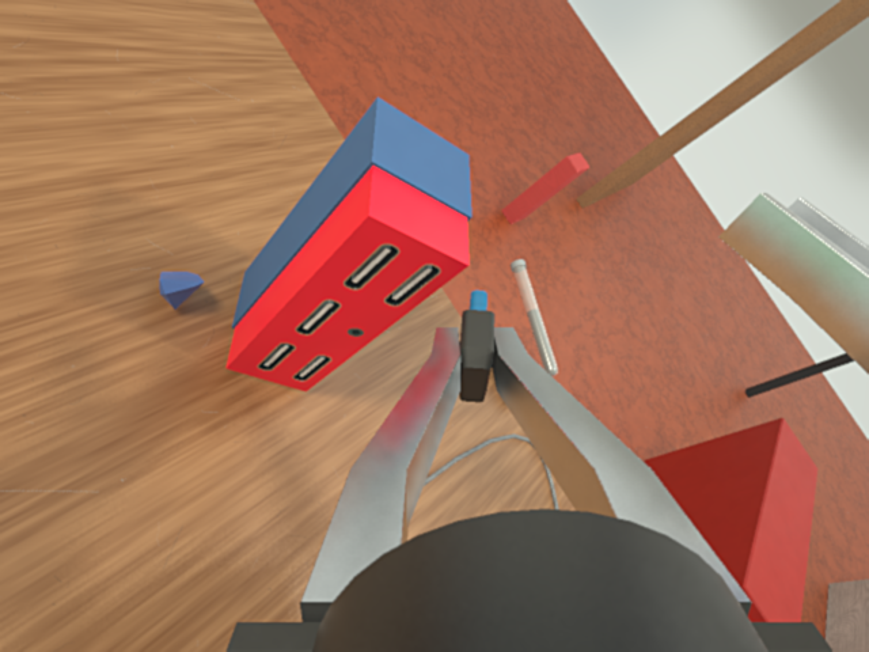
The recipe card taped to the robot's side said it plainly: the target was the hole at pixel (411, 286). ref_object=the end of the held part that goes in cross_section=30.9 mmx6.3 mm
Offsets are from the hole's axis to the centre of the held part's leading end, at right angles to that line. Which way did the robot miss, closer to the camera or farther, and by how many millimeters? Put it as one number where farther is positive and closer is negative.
+4.0 mm
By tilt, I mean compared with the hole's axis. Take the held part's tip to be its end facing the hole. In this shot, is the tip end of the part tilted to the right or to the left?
It's tilted to the right.
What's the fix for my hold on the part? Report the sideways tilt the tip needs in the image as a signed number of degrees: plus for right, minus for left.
-4.5°
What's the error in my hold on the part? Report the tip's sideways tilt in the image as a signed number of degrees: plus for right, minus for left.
4.5°
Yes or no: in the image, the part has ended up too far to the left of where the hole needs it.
No
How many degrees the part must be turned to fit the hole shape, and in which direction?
37.4° clockwise
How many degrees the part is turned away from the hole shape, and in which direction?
37.4° counterclockwise
